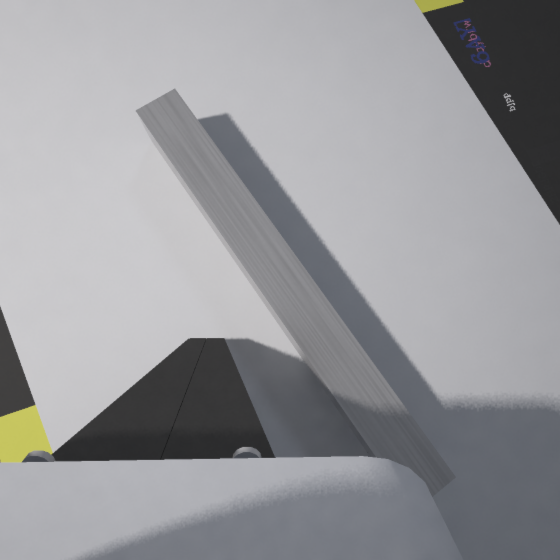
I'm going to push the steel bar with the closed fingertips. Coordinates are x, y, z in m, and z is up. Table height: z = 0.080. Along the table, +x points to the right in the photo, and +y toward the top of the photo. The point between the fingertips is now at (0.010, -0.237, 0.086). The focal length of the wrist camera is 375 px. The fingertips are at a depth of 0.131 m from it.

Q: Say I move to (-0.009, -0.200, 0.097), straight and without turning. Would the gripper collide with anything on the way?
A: No

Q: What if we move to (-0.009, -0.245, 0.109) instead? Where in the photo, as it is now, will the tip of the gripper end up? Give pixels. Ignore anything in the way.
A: (124, 377)

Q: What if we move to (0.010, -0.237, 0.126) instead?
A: (182, 347)
